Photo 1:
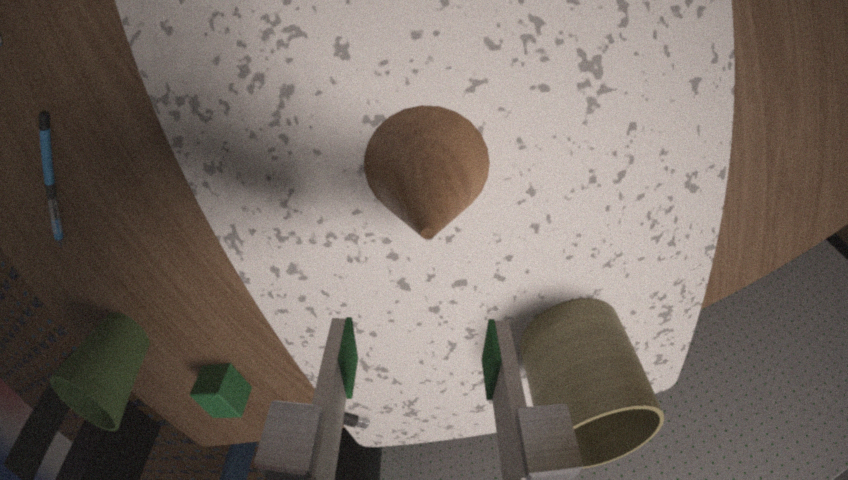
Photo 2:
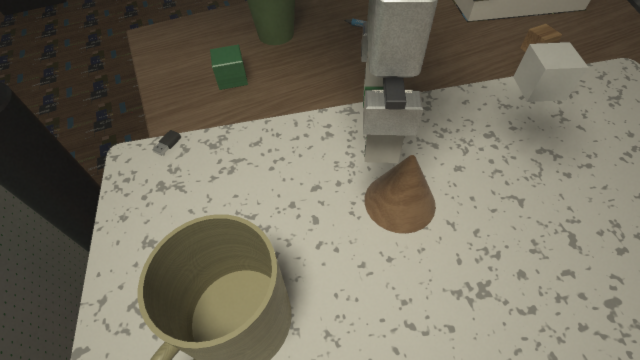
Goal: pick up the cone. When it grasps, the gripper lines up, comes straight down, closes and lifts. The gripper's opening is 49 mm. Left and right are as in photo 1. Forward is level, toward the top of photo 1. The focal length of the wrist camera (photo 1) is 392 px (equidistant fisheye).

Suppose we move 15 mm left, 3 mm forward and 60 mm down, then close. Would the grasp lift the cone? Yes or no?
No
